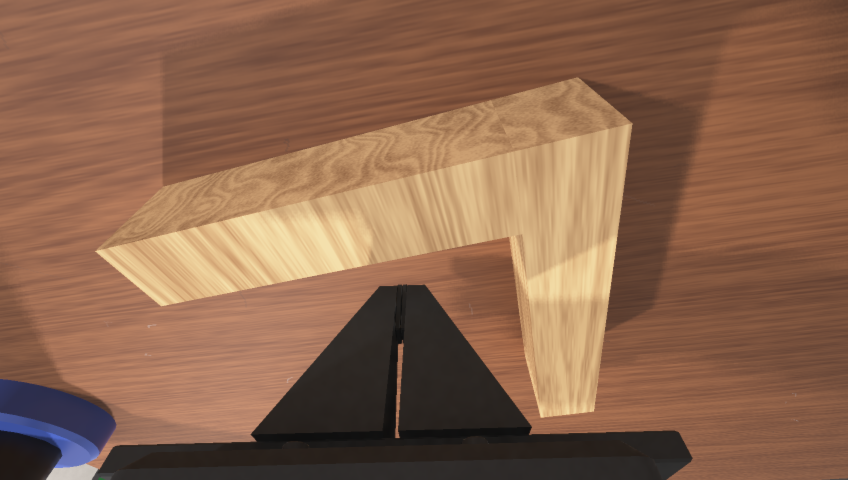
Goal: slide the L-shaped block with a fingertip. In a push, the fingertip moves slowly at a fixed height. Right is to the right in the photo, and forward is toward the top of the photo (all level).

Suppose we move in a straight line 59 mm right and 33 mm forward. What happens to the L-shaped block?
It slides along with almost no turn.

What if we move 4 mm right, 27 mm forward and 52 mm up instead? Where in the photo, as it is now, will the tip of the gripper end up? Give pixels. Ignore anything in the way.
(411, 411)

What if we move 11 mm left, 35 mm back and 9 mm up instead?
(376, 369)

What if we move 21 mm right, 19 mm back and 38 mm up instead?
(469, 429)

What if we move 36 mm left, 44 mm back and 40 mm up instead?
(297, 467)
